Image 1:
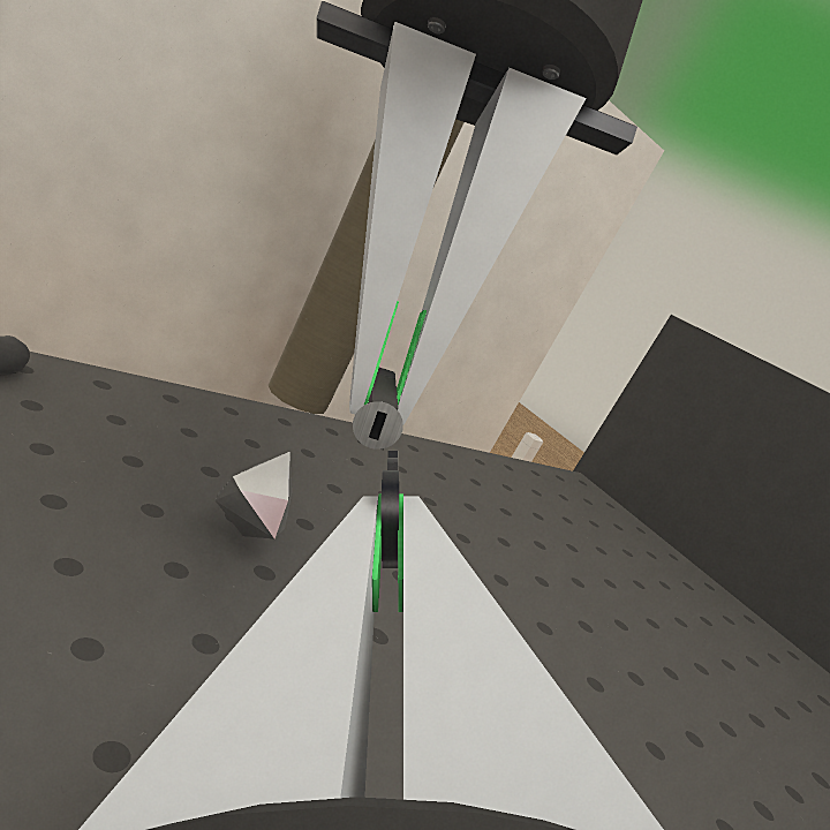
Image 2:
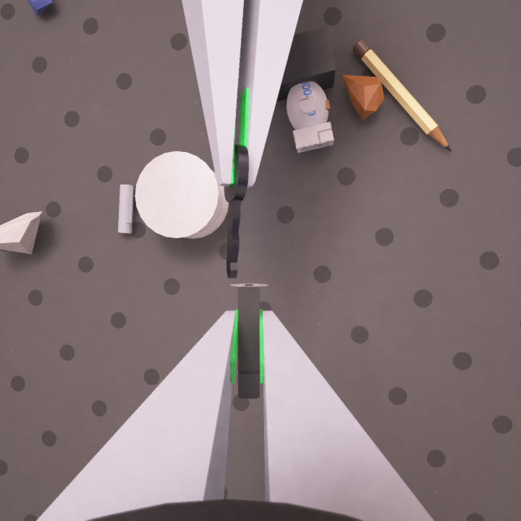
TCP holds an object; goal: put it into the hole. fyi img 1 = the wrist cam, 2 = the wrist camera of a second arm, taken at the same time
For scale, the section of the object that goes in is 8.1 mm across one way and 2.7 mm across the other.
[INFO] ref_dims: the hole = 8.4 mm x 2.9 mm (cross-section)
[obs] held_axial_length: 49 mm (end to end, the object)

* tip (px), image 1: (393, 454)
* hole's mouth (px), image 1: (377, 425)
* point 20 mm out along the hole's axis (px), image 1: (377, 452)
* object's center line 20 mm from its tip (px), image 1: (392, 483)
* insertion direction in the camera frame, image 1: [-0.05, -0.34, 0.94]
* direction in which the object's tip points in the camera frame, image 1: [-0.01, -0.33, 0.94]
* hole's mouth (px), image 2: (249, 285)
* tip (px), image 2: (232, 277)
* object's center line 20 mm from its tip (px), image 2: (234, 224)
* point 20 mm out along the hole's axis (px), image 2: (249, 229)
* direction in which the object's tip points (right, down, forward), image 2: [-0.03, 1.00, 0.02]
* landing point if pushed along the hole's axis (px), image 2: (232, 284)
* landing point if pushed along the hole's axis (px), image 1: (393, 451)
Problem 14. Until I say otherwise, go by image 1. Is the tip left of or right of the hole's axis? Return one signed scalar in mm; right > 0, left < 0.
+4
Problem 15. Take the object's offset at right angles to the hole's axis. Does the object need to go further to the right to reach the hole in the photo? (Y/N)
N
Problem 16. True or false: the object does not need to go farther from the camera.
True
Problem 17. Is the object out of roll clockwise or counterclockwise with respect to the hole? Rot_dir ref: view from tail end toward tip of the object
counterclockwise
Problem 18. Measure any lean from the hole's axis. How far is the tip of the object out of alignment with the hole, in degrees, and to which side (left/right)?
2 degrees, right
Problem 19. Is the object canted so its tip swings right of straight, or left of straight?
Right
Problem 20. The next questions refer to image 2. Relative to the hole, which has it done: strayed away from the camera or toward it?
away
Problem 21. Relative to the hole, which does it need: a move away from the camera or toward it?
toward
